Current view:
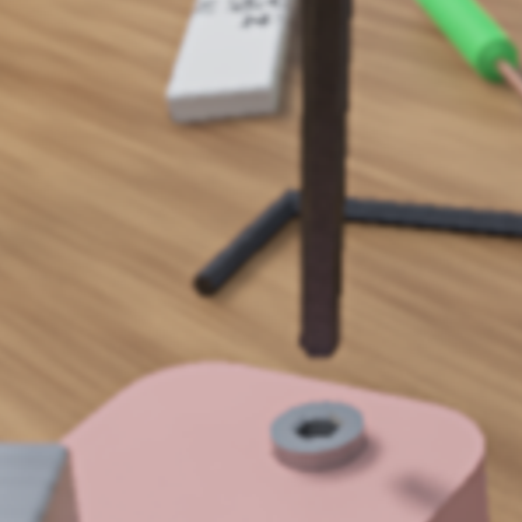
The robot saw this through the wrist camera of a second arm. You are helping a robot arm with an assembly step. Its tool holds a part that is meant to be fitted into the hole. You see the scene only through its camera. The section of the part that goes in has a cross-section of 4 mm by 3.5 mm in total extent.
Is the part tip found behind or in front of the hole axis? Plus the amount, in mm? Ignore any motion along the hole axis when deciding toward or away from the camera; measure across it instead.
0.3 mm in front

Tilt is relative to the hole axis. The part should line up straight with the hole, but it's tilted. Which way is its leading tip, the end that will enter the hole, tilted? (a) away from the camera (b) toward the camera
a

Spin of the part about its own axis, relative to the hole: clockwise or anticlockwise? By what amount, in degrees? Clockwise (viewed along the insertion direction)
Hard to tell from this view: probably between 28.0° clockwise and 11.0° anticlockwise. A closer look or another angle would help.

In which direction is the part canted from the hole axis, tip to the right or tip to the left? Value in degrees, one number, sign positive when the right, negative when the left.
-7.0
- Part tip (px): (319, 348)
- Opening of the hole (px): (316, 425)
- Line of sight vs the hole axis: 59.1°
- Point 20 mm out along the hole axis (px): (287, 238)
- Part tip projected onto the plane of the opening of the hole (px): (331, 425)
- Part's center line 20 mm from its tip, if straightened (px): (289, 147)
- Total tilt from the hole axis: 18.5°
